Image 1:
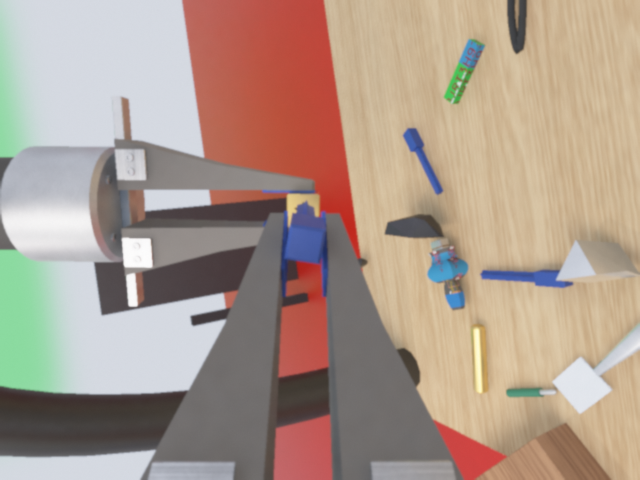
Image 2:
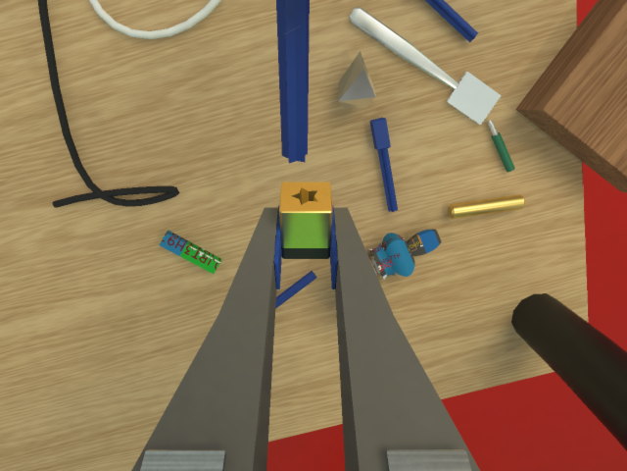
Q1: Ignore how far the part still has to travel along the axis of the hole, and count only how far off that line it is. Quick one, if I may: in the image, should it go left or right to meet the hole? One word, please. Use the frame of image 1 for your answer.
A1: left

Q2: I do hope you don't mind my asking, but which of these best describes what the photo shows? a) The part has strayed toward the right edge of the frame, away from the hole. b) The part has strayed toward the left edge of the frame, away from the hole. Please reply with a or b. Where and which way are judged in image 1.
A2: a

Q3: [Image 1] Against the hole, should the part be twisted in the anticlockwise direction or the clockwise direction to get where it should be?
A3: anticlockwise

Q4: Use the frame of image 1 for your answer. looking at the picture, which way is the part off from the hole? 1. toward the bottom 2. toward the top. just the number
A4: 2
